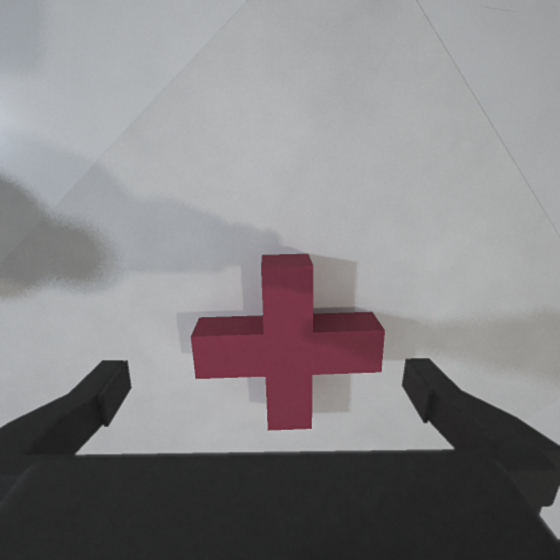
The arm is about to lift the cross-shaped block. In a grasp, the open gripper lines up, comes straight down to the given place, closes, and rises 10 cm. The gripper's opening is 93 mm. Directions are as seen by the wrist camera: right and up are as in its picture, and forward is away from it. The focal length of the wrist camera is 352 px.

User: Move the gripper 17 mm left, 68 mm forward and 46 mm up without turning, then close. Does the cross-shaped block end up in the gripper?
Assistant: No.

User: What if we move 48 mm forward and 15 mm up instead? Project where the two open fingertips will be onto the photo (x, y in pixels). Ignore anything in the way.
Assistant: (173, 315) and (368, 315)

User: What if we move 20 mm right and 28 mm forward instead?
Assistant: (205, 356) and (426, 355)
